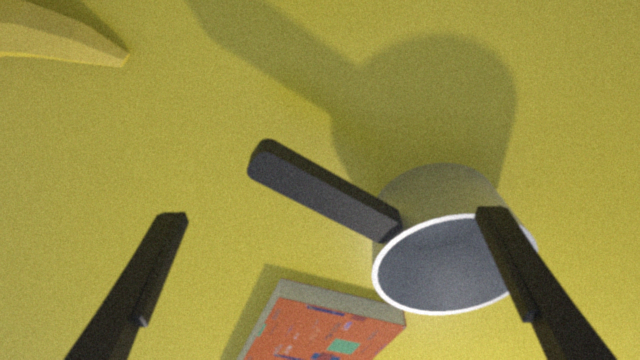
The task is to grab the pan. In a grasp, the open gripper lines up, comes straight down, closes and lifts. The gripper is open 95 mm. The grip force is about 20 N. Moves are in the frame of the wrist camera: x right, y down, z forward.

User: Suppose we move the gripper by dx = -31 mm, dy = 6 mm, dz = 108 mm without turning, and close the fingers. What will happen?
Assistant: A finger hits the pan on the way in.

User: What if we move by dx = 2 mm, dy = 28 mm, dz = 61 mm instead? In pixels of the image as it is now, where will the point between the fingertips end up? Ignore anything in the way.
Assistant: [330, 257]

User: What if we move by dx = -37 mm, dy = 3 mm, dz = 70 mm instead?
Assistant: [256, 207]
